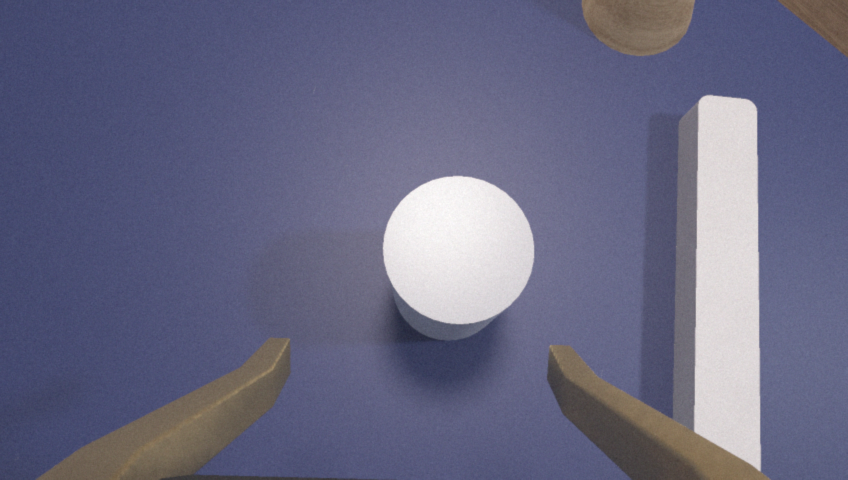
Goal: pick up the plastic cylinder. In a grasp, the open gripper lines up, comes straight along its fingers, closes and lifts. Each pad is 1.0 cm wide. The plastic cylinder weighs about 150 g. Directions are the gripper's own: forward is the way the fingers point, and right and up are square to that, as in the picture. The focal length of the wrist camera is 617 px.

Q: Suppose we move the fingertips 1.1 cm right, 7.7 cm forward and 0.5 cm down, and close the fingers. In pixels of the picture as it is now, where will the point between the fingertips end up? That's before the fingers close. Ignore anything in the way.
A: (451, 292)

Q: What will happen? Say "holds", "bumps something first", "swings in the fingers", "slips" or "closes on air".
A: holds

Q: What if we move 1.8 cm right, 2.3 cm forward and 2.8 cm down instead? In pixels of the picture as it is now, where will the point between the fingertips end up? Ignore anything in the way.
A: (479, 421)

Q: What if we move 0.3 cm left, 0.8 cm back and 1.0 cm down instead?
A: (403, 412)

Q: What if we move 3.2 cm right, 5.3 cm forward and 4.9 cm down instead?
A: (509, 434)

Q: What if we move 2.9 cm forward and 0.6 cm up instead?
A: (420, 300)

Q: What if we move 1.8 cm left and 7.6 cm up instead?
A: (348, 40)

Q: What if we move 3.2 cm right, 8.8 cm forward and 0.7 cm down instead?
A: (503, 290)
